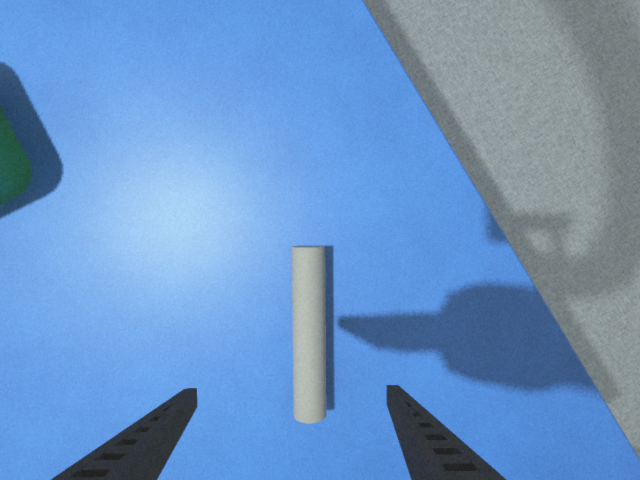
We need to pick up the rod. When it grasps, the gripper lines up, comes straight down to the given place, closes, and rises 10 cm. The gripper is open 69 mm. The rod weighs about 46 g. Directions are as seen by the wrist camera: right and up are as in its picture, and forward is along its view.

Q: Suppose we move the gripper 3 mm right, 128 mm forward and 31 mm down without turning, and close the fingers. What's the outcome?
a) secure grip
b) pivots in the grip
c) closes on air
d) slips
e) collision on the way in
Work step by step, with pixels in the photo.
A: Open fingertips: [260, 365] and [358, 364]
Their height above the table: 13 mm
Way in: clear.
The fingers overlap it by 11 mm from their tips.
Width at the pads: 22 mm
Once gripped, the pads press on it about 5° from head-on.
Weight: about 46 g
Center of mass: [309, 331], 23 mm horizontally from the middle of where it's gripped
The pads can hold that.
Answer: a

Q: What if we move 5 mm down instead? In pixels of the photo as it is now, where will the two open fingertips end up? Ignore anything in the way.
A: [197, 411] and [386, 408]

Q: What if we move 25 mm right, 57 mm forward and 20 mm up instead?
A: [281, 312] and [414, 311]

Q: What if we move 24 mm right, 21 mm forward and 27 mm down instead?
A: [271, 441] and [435, 438]

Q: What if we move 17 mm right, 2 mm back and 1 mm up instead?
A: [241, 397] and [433, 394]

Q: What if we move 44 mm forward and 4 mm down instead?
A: [227, 367] and [370, 365]

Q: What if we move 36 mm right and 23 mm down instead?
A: [295, 459] and [484, 456]

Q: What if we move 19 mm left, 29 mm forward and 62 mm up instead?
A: [174, 229] and [331, 227]

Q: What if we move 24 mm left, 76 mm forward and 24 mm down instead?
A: [198, 384] and [320, 382]
